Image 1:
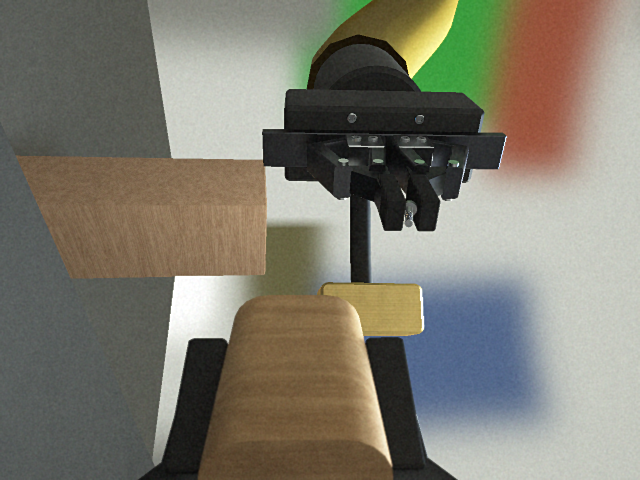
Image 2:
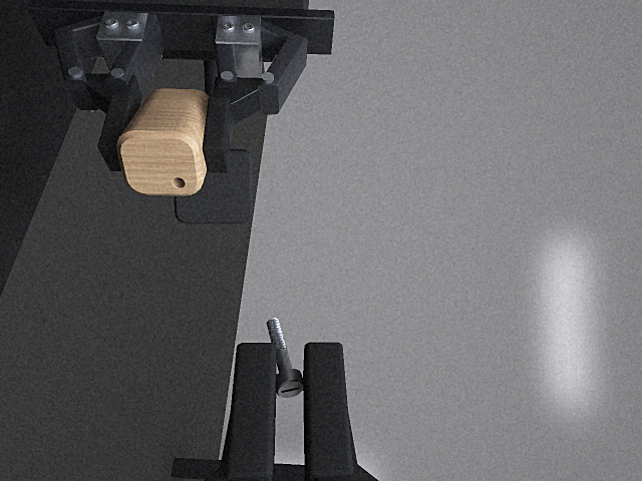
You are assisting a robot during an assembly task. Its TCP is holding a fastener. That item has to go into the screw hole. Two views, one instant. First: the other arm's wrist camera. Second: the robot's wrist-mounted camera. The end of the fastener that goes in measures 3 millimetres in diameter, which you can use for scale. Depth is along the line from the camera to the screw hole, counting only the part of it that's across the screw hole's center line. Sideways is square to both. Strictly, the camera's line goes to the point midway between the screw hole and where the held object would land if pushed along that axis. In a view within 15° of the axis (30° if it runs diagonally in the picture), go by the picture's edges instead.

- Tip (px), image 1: [408, 223]
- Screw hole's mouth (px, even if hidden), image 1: [321, 315]
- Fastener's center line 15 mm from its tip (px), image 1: [409, 209]
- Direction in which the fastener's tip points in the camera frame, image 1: [-0.19, 0.39, -0.90]
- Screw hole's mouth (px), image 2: [178, 183]
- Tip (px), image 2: [272, 322]
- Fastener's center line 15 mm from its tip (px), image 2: [287, 376]
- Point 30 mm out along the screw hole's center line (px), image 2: [158, 235]
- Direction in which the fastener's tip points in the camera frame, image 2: [-0.27, -0.60, 0.75]
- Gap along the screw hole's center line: 69.0 mm
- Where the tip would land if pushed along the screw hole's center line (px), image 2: [279, 172]
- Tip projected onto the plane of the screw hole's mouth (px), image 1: [474, 333]
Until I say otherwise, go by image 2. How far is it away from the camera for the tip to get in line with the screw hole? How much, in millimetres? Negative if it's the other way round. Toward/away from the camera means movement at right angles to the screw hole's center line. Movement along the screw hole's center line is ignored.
13.1
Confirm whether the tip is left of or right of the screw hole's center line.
Right
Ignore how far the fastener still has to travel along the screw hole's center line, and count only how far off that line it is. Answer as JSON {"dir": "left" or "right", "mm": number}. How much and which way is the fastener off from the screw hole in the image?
{"dir": "right", "mm": 32.2}
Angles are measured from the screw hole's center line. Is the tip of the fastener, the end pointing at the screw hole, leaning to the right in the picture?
No
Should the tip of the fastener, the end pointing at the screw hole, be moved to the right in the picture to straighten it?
Yes
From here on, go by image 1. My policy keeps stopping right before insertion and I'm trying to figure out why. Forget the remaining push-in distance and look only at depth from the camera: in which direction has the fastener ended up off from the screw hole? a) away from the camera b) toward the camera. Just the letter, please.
a
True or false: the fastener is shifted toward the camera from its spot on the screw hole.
False
